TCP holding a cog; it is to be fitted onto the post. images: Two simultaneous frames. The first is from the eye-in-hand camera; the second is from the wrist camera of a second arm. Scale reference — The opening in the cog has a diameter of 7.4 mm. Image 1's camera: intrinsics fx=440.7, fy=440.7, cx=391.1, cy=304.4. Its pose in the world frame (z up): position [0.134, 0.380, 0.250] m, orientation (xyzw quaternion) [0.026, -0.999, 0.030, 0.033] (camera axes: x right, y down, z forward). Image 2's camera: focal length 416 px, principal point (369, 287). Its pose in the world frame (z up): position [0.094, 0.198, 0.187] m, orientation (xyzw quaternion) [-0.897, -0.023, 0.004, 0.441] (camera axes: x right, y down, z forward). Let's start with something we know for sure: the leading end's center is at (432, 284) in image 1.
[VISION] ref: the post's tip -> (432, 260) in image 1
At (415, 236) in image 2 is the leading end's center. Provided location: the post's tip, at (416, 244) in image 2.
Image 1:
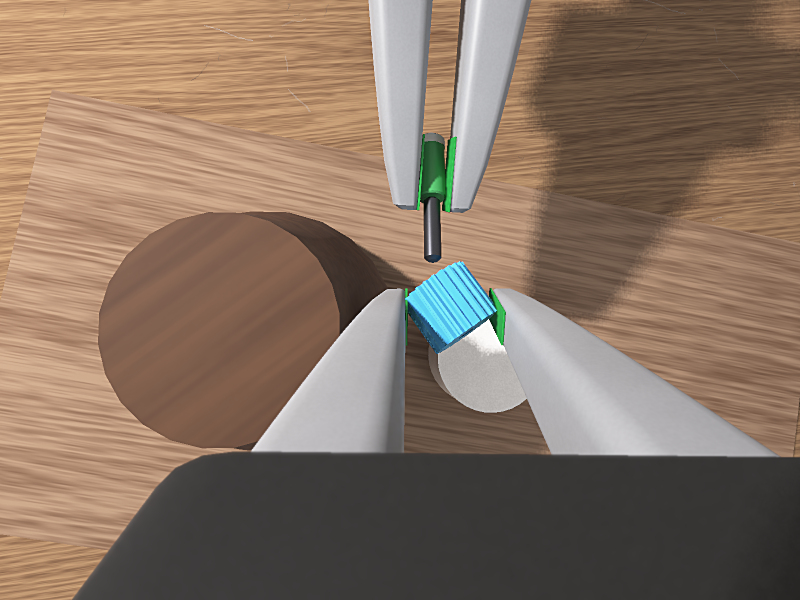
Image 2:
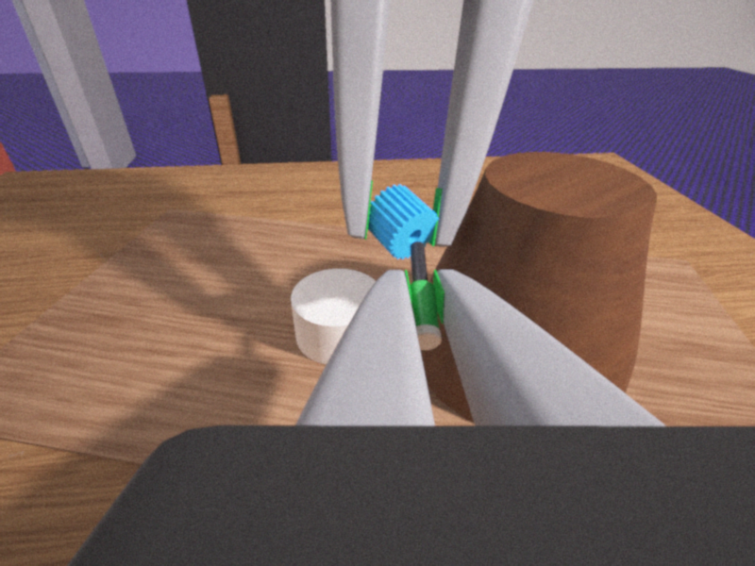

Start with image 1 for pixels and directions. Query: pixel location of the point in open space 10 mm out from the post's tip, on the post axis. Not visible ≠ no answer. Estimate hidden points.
(433, 287)
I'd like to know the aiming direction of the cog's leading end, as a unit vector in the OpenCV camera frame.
[-0.56, -0.80, 0.21]
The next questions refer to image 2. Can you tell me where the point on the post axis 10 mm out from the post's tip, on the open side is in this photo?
(415, 229)
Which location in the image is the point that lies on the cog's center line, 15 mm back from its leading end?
(395, 217)
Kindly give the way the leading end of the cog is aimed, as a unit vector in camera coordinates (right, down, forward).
[0.55, 0.66, -0.52]
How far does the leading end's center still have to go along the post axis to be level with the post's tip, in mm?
8.2 mm
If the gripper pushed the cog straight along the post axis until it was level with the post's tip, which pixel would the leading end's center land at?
(416, 248)
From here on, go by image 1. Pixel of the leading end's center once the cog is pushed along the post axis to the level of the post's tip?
(432, 263)
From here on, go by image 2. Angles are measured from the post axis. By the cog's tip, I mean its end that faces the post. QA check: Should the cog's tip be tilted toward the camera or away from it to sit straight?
The tip should be tilted 8° toward the camera.
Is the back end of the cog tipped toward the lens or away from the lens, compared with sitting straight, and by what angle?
Toward the lens, 8°
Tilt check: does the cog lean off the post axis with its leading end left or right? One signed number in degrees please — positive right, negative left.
33
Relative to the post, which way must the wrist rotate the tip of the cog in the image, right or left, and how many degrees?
Left, 33 degrees
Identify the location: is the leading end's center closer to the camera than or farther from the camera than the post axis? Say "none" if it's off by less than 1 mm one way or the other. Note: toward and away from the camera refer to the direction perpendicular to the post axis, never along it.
farther
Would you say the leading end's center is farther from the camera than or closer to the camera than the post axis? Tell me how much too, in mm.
2.4 mm farther
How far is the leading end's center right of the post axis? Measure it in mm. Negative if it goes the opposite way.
-0.5
